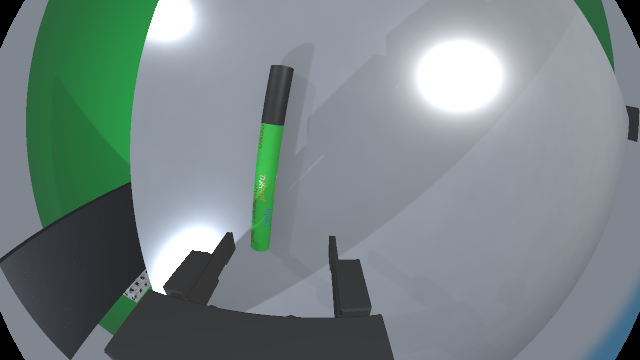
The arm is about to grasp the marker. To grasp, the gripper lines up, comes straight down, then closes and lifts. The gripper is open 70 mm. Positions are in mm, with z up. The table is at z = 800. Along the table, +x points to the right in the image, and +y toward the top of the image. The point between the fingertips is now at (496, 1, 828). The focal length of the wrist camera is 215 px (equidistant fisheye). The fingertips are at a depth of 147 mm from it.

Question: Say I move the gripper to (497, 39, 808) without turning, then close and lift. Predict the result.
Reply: It's held firmly, and lifts cleanly.
